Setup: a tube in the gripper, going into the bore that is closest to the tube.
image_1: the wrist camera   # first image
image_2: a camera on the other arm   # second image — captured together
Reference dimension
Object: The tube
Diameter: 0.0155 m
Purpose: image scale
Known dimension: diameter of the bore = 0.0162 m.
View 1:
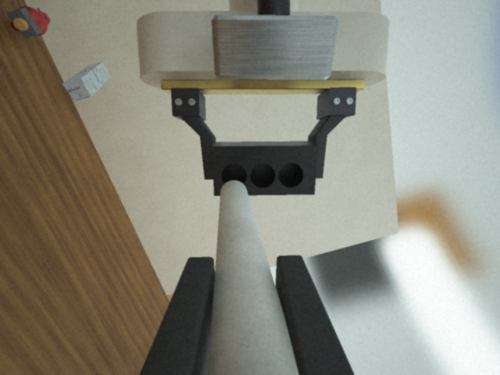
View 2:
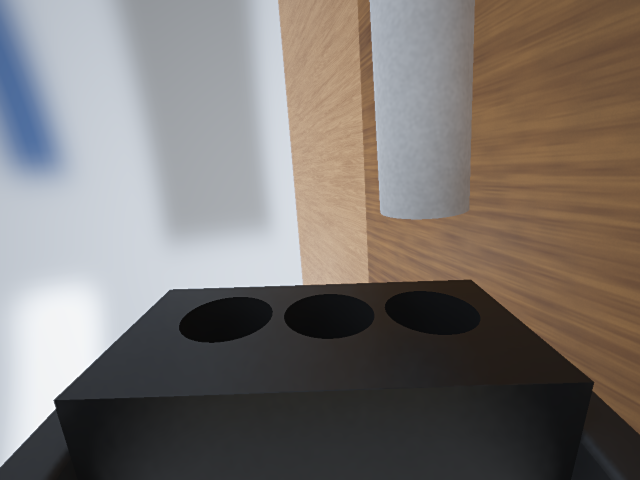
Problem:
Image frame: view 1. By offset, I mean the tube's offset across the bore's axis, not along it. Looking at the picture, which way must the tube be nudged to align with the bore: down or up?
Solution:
Up

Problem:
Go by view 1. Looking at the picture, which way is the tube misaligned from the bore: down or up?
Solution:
Down

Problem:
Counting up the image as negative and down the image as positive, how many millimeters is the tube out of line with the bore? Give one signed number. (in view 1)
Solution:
+6.3 mm

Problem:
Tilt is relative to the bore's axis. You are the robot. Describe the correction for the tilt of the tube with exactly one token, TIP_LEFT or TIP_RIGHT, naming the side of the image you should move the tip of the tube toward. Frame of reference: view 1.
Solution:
TIP_RIGHT
